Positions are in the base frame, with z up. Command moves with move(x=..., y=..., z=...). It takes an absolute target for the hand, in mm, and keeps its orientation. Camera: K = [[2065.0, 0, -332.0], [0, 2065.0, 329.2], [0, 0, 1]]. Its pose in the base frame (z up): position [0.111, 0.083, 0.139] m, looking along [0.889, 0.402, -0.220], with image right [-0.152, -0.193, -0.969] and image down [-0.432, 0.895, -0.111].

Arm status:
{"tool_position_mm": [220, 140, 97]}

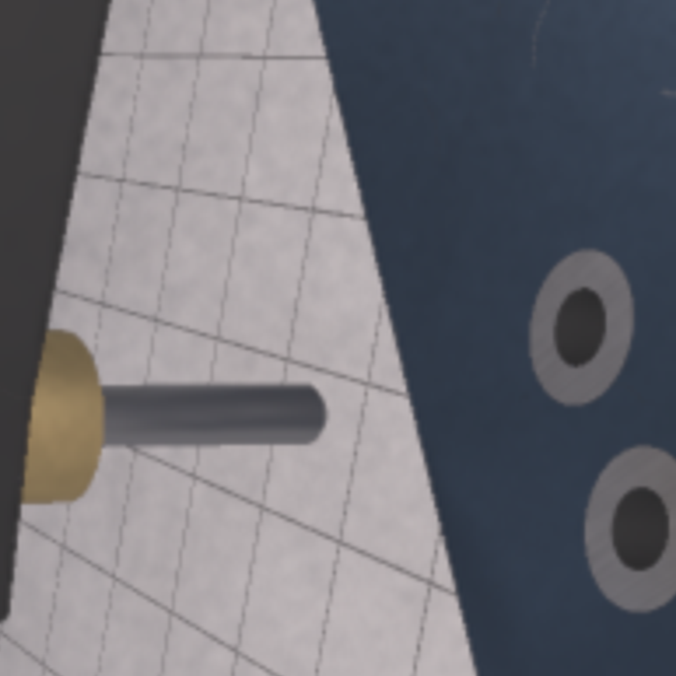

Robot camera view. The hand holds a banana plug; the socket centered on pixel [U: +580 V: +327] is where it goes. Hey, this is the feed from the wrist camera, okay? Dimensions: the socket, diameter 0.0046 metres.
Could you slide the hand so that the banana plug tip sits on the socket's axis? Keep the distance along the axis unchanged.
move(x=205, y=126, z=97)
